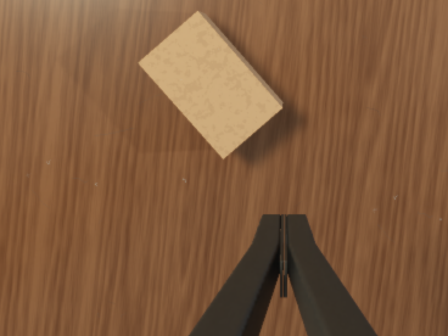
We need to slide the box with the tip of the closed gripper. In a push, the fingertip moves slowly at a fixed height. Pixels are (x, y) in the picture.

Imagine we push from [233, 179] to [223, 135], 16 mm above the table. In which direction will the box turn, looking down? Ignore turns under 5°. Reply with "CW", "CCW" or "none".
none
